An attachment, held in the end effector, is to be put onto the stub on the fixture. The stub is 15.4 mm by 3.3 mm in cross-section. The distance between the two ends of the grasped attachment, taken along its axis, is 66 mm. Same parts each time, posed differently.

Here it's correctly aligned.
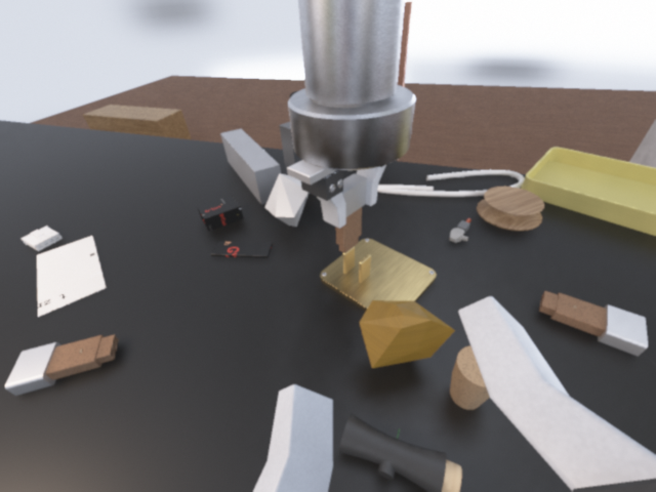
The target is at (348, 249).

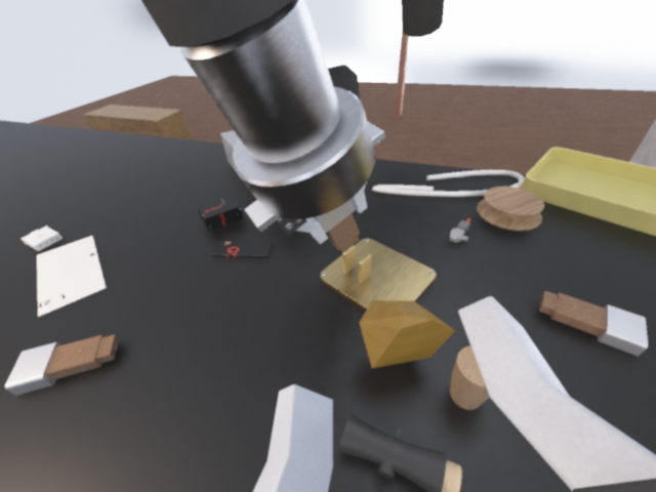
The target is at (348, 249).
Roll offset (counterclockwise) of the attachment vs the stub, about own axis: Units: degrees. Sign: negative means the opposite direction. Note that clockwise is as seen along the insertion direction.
-16
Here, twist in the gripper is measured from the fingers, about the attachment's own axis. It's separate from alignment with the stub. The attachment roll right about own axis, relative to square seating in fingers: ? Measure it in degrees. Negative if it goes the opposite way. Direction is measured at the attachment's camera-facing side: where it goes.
0
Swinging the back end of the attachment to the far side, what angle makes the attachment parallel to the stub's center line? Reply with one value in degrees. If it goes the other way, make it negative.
18
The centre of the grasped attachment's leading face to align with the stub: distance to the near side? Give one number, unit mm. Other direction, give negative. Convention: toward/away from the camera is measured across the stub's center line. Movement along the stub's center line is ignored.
0.2

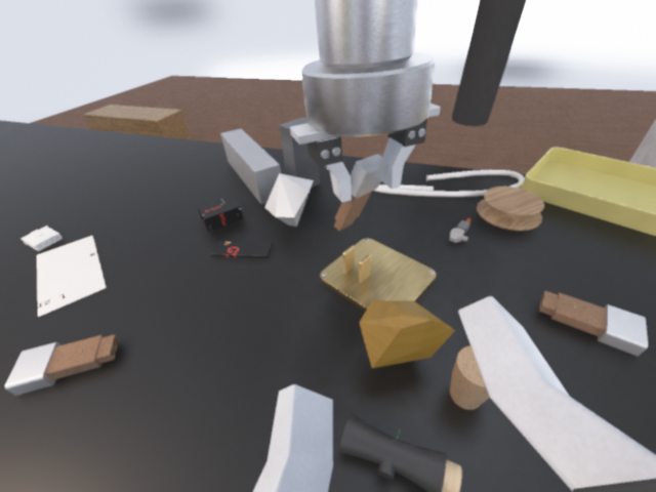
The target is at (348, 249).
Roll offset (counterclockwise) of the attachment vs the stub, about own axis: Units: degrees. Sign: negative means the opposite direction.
1
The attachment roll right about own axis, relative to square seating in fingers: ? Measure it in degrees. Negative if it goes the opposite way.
25
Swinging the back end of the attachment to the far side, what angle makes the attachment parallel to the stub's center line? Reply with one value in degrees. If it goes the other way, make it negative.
5
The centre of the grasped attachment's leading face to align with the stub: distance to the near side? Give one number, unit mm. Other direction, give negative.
4.6

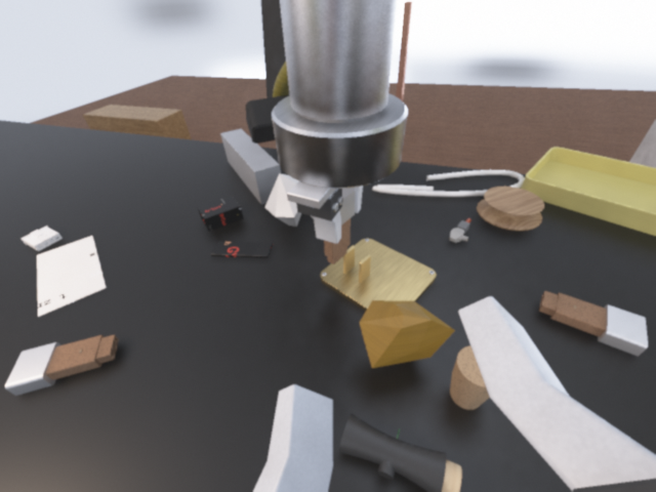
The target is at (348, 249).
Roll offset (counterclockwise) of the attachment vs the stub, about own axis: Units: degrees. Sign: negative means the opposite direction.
3
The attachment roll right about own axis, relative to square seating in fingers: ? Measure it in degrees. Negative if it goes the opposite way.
-14
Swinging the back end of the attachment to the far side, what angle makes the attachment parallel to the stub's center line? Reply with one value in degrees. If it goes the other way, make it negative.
3
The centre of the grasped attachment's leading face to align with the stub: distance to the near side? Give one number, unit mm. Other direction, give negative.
-13.0

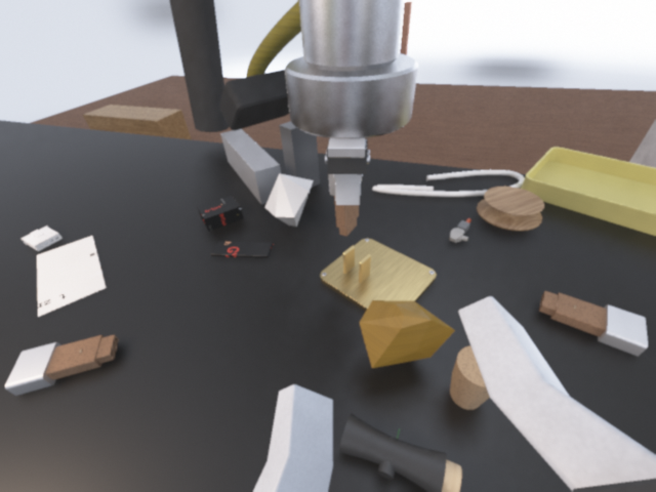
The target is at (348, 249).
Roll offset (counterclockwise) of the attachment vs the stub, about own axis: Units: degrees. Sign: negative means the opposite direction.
12
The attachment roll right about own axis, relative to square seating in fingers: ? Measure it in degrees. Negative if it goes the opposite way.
-26
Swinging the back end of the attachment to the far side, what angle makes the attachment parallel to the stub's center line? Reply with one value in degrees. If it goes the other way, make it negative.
-2
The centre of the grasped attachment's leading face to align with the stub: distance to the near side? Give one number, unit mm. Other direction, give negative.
1.8

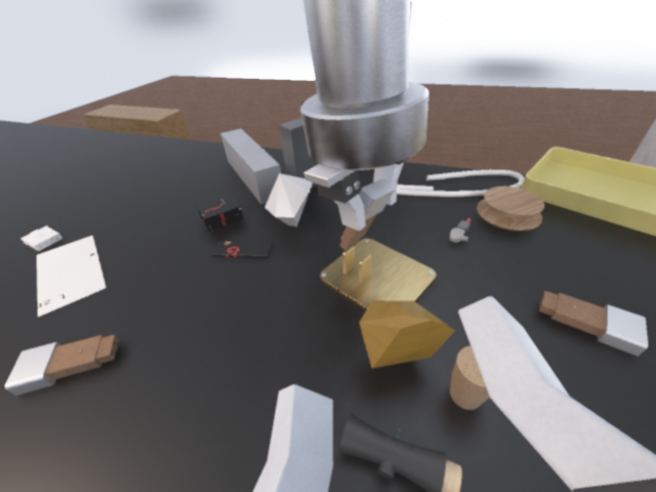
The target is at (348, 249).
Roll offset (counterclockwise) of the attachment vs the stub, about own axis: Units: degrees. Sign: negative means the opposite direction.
0
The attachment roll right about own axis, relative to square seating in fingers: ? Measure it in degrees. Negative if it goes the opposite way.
-2
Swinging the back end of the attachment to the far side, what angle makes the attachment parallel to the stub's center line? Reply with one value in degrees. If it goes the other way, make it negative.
6
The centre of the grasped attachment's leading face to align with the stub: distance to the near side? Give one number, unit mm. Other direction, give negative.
-0.1

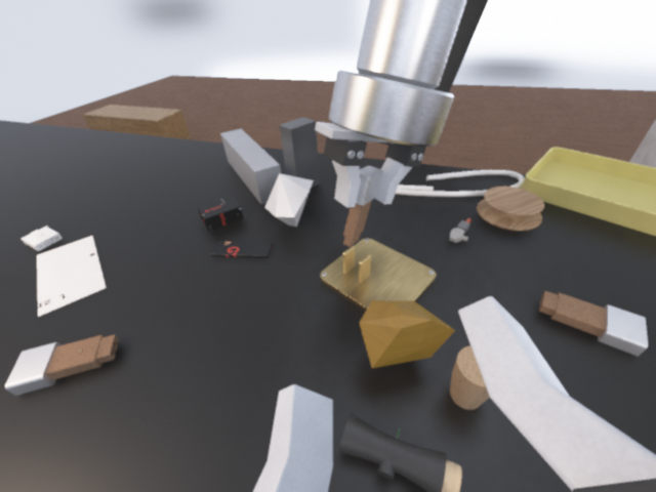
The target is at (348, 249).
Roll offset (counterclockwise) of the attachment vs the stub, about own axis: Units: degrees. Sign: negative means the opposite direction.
14
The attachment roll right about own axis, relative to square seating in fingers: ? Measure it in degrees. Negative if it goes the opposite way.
29
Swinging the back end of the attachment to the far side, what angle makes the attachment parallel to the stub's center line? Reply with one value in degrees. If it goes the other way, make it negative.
-11
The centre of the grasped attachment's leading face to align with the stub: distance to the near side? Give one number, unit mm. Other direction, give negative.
-2.3
